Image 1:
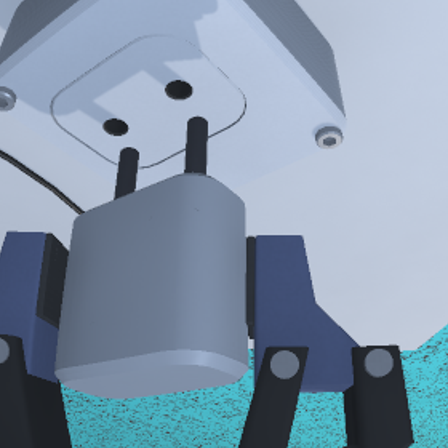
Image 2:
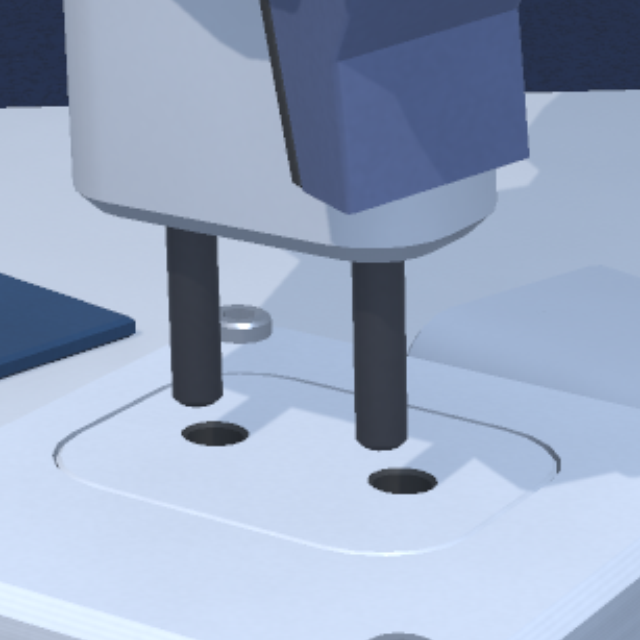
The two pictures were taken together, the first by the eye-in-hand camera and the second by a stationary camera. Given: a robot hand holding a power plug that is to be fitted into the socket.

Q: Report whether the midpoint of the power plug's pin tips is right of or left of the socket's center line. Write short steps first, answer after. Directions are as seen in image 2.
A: Tip at (287, 421), socket at (307, 456)
Gap along the axis ≈ 5.1 mm
Pushed straight in, it lands at (286, 477)
Its miss has a component of 20.0 px left
Scale that way ≈ 11.66 px/mm
Offset = 20.0 / 11.66 = 1.7 mm
Answer: Left

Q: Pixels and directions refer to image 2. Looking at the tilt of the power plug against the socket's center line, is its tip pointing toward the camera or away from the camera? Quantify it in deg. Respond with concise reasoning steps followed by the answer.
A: If it were straight, the power plug would be seen about 69° from end-on
It's seen about 68° from end-on
Its tail end leans 69 - 68 = 1° toward the camera, so its tip points away from the camera
Answer: Away, 1 deg

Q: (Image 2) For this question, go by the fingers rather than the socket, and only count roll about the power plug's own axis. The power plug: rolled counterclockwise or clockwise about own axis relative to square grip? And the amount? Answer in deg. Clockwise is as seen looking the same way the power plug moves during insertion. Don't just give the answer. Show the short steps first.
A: Across its tip, its midline runs from (178, 395) to (402, 448)
Square in the fingers, that would run from (233, 378) to (347, 467)
So it's rolled about 30° counterclockwise
Answer: Counterclockwise, 30 deg

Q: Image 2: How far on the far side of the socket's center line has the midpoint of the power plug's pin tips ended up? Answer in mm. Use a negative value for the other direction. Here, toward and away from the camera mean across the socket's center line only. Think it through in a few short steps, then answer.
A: Image 2: tip at (287, 421), socket at (307, 456)
Image 1: tip at (162, 137), socket at (145, 109)
Let g be the gap along the axis, d the offset away from image 2's camera, and s the offset to the right in image 2
s ≈ -1.7 mm
In image 2 it looks 3.0 mm out along the axis: 0.93 g + 0.37 d = 3.0
In image 1 it looks 4.3 mm across the axis (right is positive): -0.98 d + 0.19 s = 4.3
Solving: g = 5.1 mm, d = -4.7 mm
Answer: -4.7

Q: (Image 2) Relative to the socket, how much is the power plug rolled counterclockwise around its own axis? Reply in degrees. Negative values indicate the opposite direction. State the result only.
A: -3
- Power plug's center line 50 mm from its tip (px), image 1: (146, 365)
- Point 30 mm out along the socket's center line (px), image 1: (133, 227)
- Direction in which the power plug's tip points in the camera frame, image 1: [-0.04, -0.83, 0.56]
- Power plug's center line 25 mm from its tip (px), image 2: (279, 137)
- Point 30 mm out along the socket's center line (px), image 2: (315, 122)
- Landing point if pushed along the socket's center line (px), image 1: (164, 119)

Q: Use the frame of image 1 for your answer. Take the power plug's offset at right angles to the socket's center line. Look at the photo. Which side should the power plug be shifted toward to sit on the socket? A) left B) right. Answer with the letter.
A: A

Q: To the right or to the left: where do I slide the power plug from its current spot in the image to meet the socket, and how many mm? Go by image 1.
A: To the left, 4.2 mm
